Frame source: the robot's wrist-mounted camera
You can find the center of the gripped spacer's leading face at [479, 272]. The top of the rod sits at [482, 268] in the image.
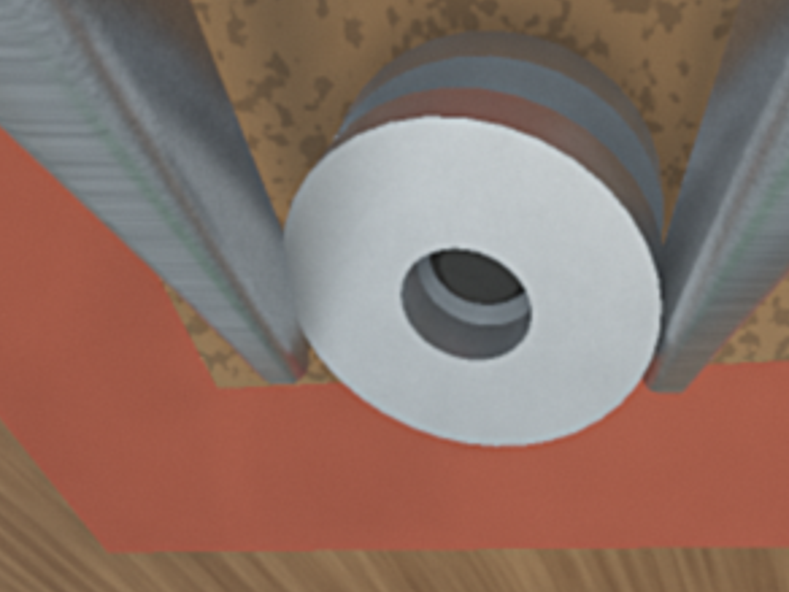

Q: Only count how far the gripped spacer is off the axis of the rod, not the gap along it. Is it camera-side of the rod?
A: Yes.
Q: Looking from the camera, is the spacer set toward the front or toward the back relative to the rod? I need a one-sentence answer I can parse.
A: It is set toward the front.
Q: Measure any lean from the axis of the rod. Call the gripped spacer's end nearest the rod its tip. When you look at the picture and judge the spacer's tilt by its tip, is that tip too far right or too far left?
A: The tip is too far right.
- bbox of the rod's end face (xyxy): [440, 231, 523, 302]
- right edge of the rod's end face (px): [522, 277]
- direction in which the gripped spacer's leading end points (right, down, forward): [0.21, -0.72, 0.66]
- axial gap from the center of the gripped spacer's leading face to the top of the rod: 3 mm
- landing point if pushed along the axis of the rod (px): [481, 260]
